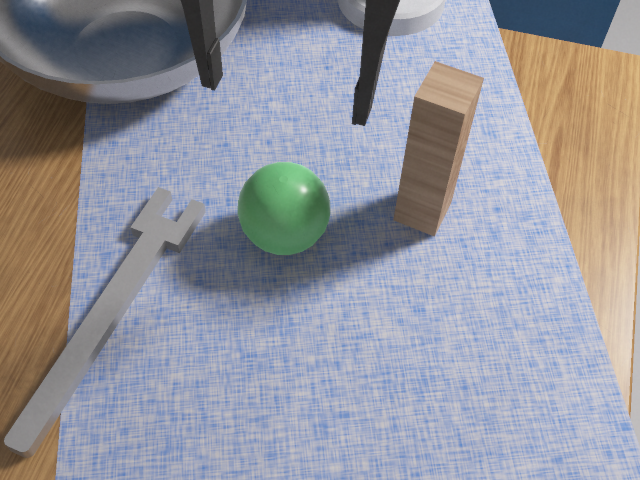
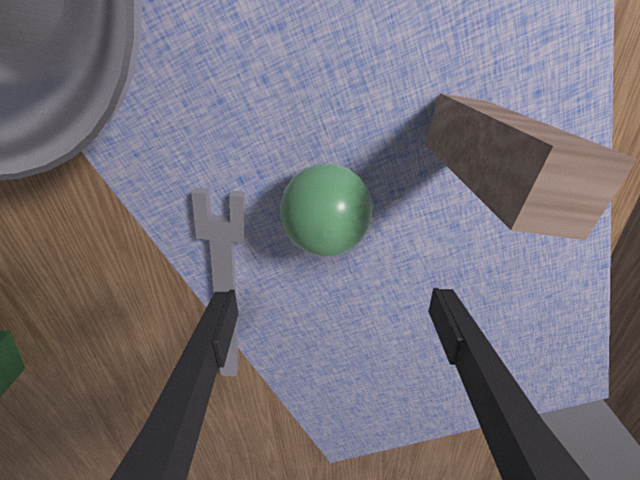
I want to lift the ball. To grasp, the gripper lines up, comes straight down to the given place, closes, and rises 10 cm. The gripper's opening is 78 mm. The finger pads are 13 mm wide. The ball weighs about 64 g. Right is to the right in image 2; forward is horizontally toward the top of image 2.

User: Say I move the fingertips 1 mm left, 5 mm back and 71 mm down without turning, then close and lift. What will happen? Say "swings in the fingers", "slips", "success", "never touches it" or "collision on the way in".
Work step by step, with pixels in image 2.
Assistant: Open fingertips: (260, 226) and (392, 225)
Their height above the table: 50 mm
Way in: clear.
The fingers overlap it by 8 mm from their tips.
They meet a corner or a slope.
That's too steep for friction to hold.
Answer: slips

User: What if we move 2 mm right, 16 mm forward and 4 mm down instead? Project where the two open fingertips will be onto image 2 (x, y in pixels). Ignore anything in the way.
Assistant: (238, 261) and (439, 260)

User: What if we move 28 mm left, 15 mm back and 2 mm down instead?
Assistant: (176, 325) and (358, 323)
